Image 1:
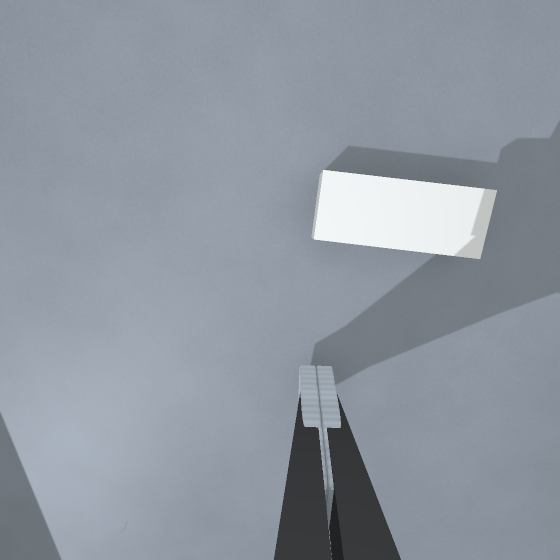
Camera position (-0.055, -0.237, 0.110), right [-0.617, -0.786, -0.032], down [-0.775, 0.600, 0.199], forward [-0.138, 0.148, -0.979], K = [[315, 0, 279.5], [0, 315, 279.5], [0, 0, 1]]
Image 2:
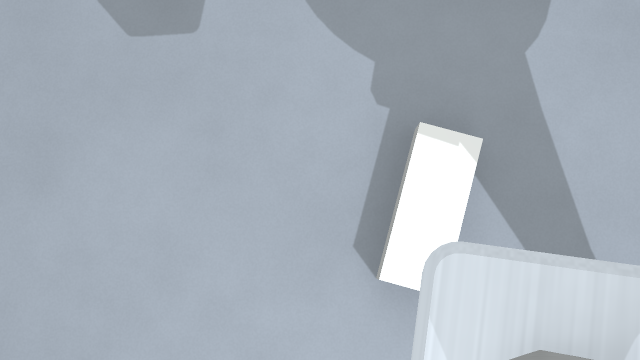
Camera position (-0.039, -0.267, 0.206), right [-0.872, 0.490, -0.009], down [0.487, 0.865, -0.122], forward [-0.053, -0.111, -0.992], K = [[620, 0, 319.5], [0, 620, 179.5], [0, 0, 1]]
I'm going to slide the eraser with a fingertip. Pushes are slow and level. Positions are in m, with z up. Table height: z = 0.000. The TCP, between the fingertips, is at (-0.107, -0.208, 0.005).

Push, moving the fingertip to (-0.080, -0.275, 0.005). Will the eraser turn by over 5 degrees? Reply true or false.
true

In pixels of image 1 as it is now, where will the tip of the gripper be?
(433, 203)

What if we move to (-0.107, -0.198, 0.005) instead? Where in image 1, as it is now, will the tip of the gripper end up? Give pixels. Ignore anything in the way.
(295, 397)

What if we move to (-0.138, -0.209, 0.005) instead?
(367, 440)
